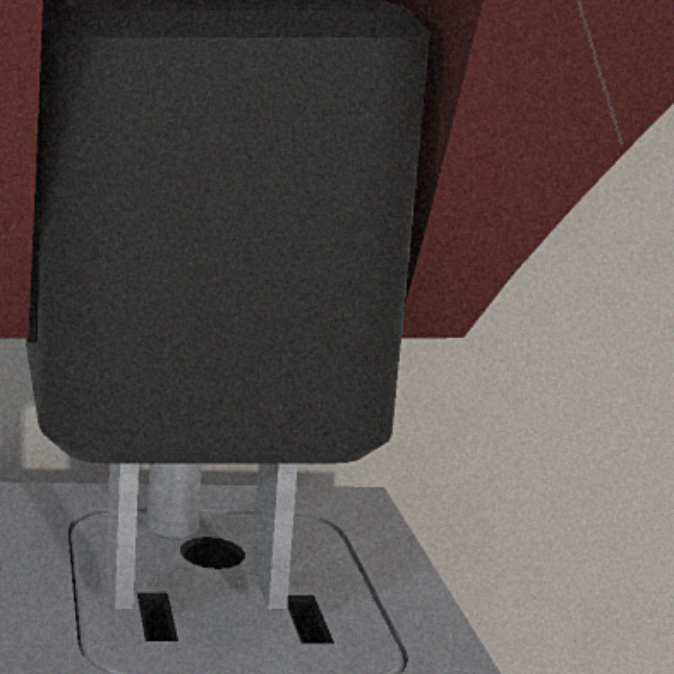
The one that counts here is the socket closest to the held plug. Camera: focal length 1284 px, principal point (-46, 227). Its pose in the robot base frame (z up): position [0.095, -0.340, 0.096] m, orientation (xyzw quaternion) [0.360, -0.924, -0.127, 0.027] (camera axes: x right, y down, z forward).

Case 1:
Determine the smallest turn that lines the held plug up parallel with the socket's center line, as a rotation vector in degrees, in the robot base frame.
[0, 0, 0]

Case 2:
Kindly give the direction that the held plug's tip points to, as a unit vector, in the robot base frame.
[-0.67, 0.74, 0.00]

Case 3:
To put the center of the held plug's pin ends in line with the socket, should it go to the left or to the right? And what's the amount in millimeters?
3 mm right

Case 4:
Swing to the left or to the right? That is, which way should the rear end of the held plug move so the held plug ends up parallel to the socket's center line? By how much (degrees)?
0.4 degrees left

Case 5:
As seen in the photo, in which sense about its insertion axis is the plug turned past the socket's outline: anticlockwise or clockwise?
anticlockwise

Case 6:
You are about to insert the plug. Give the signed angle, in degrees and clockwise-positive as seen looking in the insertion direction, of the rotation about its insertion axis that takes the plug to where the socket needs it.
+2.4°

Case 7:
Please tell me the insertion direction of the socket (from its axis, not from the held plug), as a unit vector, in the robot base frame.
[-0.68, 0.73, 0.00]
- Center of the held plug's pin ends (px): (183, 562)
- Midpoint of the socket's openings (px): (222, 585)
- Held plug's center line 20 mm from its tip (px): (194, 350)
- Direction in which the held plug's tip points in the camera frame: [0.00, 0.97, 0.26]
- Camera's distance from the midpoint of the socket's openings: 12.1 cm
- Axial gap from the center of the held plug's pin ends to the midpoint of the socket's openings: 2 mm
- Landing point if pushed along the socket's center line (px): (182, 580)
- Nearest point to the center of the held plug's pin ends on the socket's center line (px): (223, 567)
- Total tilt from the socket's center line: 0.4 degrees
